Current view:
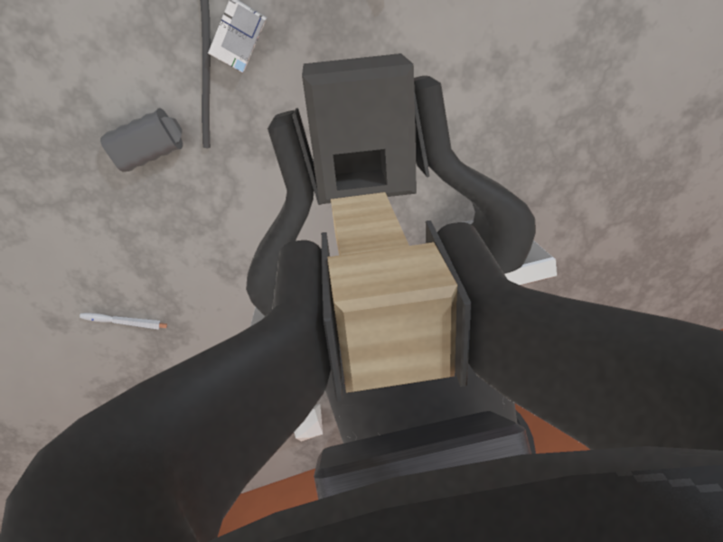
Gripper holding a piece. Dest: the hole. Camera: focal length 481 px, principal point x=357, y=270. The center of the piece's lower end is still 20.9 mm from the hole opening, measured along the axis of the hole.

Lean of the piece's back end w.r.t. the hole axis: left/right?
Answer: right
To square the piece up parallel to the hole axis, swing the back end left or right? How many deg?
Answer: left, 2°
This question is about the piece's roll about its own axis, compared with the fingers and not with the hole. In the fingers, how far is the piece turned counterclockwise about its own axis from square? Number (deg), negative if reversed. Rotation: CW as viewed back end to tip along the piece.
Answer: 0
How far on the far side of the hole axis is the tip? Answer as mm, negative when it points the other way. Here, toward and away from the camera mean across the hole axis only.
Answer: 1.3
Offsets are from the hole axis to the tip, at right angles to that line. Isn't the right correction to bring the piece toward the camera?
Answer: Yes
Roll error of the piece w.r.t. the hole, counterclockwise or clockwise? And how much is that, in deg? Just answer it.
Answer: 0°
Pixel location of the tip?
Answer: x=359, y=213
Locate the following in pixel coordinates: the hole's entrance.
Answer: x=360, y=170
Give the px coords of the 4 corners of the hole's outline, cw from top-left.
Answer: x=332, y=154, x=385, y=148, x=387, y=185, x=336, y=190
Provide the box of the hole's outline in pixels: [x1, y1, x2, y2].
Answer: [332, 148, 387, 190]
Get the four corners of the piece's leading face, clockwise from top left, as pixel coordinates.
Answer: x=330, y=199, x=385, y=192, x=387, y=226, x=335, y=233
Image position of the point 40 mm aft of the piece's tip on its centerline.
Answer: x=397, y=337
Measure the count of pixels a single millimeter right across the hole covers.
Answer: 4.2
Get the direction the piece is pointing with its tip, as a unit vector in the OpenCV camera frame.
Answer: [-0.12, -0.51, 0.85]
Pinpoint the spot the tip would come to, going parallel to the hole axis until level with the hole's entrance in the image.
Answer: x=352, y=177
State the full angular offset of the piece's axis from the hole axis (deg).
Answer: 2°
